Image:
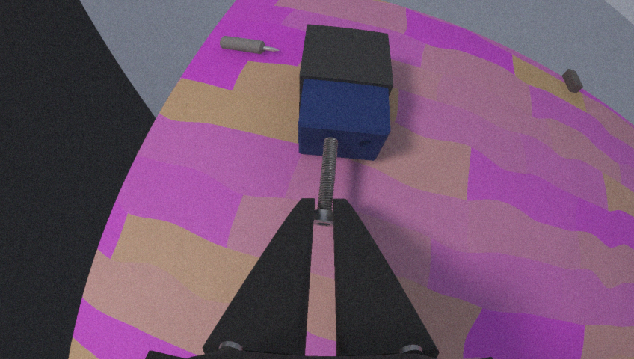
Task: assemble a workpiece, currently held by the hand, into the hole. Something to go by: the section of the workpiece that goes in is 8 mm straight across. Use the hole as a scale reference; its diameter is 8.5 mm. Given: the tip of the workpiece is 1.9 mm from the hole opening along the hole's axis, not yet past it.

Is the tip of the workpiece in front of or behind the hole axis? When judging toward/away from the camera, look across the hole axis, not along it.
In front
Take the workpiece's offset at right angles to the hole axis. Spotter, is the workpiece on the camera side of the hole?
Yes
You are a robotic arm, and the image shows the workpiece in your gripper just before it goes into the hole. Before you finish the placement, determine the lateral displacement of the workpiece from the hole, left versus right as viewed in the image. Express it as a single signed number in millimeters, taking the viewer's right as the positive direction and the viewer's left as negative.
-19.6 mm
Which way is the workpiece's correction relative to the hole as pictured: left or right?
Right
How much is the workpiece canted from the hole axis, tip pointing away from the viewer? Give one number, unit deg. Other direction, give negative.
-1
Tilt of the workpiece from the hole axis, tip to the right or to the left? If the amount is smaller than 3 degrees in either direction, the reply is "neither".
neither
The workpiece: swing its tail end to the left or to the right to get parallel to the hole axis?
Right
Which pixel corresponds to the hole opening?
(365, 144)
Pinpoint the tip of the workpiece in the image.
(331, 140)
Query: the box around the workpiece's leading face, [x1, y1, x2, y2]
[324, 137, 338, 143]
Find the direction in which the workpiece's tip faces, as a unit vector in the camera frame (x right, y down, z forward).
[0.10, -0.94, 0.34]
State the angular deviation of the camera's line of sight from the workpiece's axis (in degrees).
62 degrees
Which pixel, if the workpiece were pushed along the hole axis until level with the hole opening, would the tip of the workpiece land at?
(331, 137)
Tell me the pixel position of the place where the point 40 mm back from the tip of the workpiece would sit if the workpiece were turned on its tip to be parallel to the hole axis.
(326, 210)
